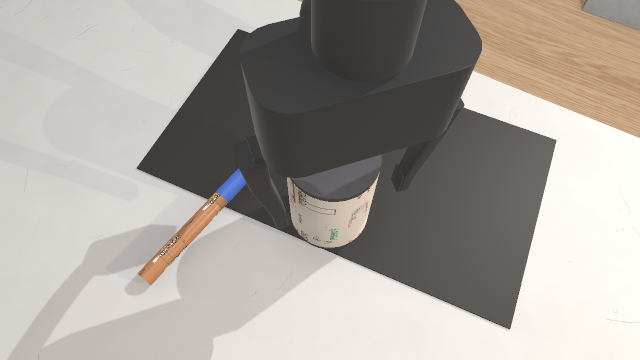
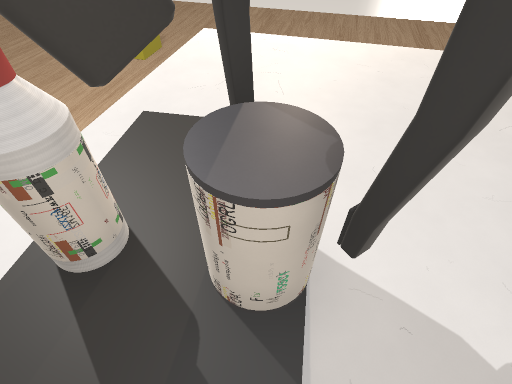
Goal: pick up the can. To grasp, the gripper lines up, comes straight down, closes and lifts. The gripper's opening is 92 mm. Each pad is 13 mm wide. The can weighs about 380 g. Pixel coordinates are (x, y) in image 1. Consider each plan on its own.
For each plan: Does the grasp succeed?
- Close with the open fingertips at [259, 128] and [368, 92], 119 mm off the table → No
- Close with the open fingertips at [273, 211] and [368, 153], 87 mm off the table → No
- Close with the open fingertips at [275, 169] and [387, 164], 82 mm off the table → Yes
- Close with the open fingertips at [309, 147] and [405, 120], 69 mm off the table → No
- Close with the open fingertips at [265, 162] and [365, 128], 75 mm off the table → No
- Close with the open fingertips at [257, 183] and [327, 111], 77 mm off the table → No
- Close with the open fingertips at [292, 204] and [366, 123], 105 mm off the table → Yes
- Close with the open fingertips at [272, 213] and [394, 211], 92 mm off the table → No
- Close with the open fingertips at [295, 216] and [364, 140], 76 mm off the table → Yes
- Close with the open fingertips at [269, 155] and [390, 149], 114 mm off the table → No
